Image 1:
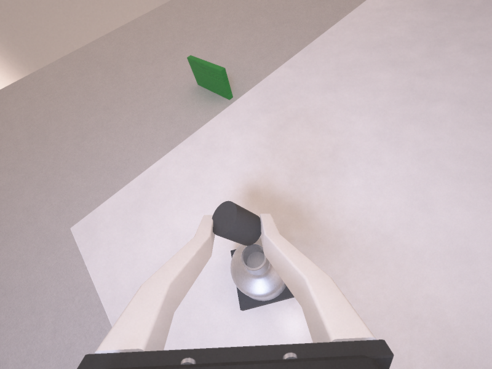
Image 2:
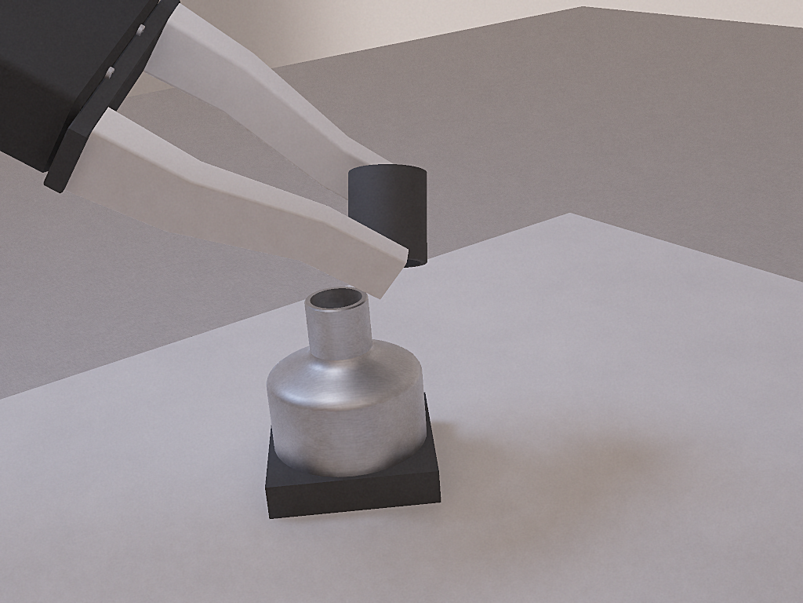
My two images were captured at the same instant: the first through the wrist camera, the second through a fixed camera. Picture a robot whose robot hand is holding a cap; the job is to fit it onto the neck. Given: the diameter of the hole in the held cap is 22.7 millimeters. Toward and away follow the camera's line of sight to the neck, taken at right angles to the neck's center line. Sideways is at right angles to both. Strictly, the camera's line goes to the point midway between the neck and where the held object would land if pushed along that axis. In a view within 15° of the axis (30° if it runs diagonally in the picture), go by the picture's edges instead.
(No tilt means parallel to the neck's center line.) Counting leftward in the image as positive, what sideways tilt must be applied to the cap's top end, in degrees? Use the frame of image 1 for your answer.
-26°

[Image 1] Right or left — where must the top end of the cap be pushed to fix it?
It must be pushed to the right.

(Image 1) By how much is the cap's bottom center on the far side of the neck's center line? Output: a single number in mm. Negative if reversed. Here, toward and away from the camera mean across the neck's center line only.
+17

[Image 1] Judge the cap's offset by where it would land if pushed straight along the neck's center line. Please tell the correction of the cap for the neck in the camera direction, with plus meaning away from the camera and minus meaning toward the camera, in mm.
-17 mm
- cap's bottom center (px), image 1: [249, 229]
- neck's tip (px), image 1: [253, 256]
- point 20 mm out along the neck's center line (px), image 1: [249, 249]
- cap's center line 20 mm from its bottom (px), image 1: [233, 222]
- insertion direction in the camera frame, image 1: [0.19, 0.55, 0.82]
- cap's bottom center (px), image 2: [387, 263]
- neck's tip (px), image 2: [336, 298]
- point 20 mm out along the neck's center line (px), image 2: [330, 243]
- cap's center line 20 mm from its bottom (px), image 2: [387, 205]
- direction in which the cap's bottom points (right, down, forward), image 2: [0.00, 0.99, -0.10]
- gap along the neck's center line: 12 mm
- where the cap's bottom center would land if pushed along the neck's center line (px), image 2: [390, 296]
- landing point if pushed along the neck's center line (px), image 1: [252, 234]

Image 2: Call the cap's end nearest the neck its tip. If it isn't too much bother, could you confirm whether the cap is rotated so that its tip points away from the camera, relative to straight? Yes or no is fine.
No

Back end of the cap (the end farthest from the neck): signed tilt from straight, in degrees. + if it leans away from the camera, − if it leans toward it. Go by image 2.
28°

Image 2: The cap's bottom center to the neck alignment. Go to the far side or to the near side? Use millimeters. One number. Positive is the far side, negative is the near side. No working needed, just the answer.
+3
